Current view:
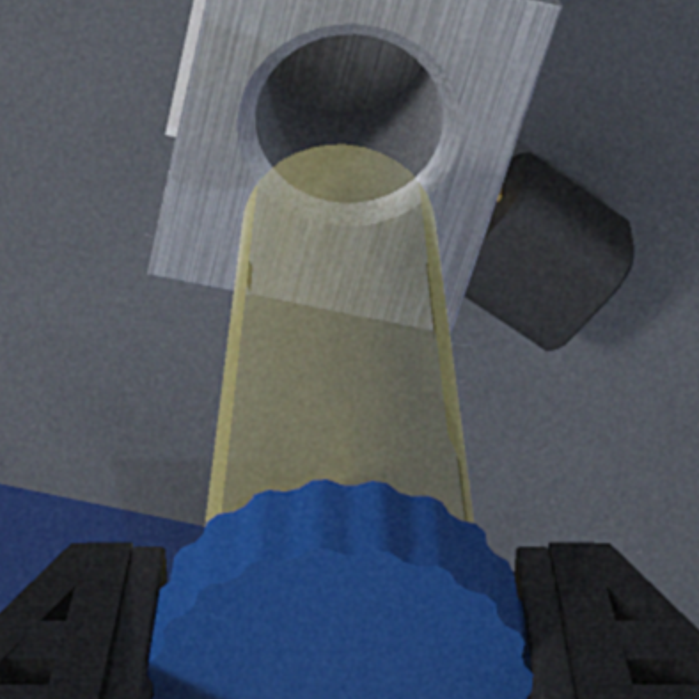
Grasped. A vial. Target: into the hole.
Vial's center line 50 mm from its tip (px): x=339, y=572
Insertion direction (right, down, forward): [-0.01, -0.45, 0.89]
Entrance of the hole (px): x=349, y=128
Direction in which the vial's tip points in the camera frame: [0.00, -0.44, 0.90]
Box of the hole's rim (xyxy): [254, 41, 443, 210]
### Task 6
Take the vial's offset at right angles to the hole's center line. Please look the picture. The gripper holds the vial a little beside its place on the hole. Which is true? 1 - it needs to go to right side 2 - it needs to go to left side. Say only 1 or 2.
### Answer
1
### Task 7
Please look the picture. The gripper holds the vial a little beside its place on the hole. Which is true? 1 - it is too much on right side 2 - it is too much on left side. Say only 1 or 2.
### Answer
2
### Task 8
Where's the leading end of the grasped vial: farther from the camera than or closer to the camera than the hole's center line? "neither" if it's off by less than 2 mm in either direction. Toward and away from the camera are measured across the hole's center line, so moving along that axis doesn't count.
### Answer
Farther
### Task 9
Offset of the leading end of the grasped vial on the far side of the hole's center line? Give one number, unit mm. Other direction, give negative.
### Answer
3
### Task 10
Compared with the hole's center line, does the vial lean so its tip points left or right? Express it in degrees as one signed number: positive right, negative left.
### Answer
1
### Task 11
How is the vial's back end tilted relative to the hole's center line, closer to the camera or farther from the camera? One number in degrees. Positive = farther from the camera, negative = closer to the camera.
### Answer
-1
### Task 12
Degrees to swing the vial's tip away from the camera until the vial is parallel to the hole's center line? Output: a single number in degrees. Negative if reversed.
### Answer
-1
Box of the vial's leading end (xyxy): [252, 149, 424, 299]
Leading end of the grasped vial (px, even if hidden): x=338, y=226
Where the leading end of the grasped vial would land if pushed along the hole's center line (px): x=337, y=155
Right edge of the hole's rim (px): x=444, y=125
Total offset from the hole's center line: 4 mm
